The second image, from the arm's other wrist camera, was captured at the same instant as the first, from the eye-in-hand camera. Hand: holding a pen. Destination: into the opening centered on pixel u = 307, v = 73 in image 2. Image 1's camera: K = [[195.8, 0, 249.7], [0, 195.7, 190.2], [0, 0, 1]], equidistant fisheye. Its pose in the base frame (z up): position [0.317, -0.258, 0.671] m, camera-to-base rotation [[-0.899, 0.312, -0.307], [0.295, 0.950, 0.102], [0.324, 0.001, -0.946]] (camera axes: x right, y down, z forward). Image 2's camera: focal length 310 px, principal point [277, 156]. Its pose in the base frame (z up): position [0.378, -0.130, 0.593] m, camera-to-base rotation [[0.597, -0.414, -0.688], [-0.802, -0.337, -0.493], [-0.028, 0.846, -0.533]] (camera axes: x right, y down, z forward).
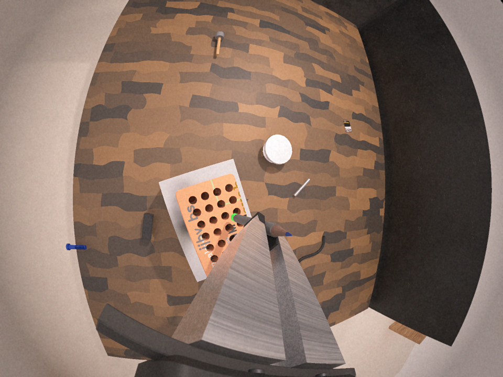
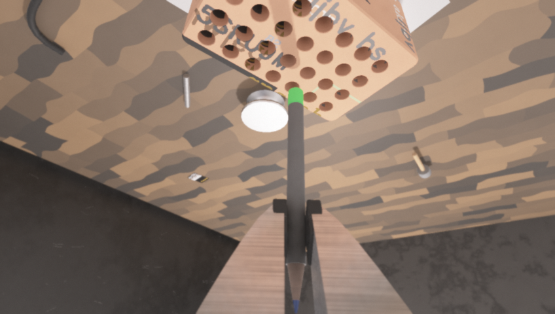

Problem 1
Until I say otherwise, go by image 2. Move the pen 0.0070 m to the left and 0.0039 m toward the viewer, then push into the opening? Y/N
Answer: No. That move goes the wrong way. Tilt the pen's back end 2.8 degrees toward the viewer, pivoting on its leading end. Shift the pen 0.0070 m to the right and 0.0039 m toward the viewer. Then slide it straight in.

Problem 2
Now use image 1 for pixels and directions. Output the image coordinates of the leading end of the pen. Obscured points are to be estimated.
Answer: [234, 217]

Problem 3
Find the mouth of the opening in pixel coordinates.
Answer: [225, 216]

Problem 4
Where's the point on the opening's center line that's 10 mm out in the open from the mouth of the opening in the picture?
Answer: [227, 217]

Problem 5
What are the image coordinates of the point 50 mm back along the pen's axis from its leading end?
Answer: [250, 222]

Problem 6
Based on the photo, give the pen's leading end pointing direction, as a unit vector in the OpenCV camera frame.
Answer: [-0.35, 0.04, 0.94]

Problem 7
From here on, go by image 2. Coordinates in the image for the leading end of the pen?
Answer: [295, 91]

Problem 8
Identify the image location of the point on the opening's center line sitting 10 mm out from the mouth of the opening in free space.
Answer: [307, 85]

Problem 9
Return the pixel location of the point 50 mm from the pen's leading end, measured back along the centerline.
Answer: [295, 168]

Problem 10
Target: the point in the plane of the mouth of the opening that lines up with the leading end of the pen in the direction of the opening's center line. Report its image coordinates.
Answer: [295, 78]

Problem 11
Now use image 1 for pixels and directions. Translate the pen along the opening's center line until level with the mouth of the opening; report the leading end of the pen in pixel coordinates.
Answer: [232, 216]
